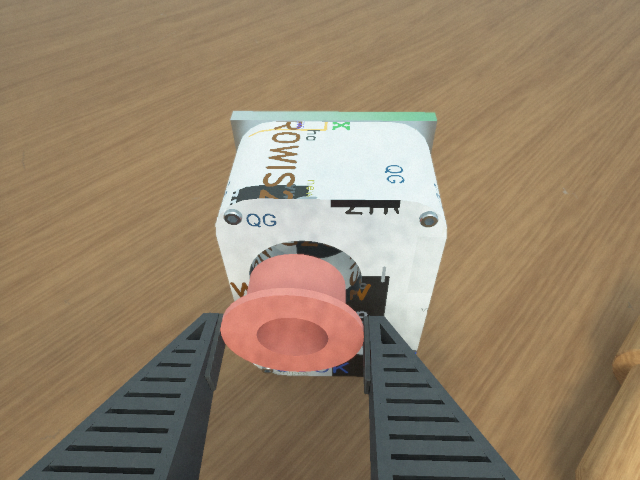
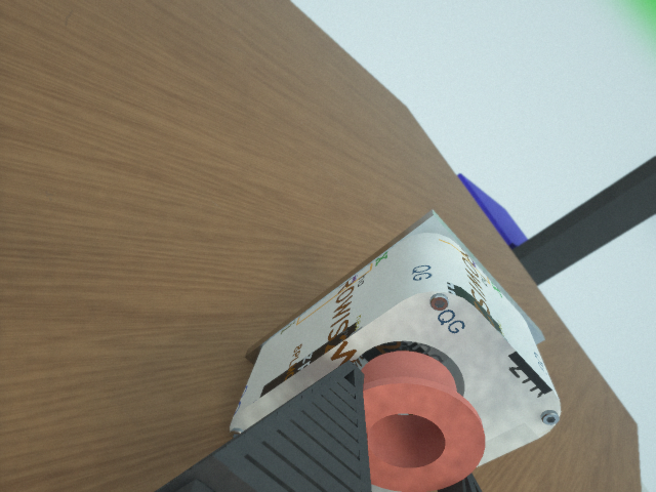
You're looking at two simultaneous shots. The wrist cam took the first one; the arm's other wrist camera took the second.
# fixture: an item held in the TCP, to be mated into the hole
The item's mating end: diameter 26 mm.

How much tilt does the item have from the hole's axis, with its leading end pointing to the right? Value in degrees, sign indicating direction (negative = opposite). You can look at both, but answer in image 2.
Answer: 0
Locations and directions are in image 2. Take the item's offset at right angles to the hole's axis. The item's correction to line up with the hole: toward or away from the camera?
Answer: Away
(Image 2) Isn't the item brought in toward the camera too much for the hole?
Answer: Yes
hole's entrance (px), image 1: (305, 279)
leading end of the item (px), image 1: (297, 285)
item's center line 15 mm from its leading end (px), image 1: (292, 334)
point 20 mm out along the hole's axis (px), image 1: (300, 342)
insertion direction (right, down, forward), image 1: [0.03, -0.72, 0.70]
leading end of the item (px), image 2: (405, 390)
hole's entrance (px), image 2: (404, 387)
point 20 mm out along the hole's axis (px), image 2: (406, 450)
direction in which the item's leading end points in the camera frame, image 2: [0.12, -0.44, 0.89]
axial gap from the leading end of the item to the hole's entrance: 0.0036 m
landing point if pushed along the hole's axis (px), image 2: (404, 380)
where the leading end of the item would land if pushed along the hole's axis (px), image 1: (298, 275)
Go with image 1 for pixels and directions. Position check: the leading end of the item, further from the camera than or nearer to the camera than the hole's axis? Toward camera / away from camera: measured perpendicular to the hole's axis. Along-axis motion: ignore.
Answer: nearer
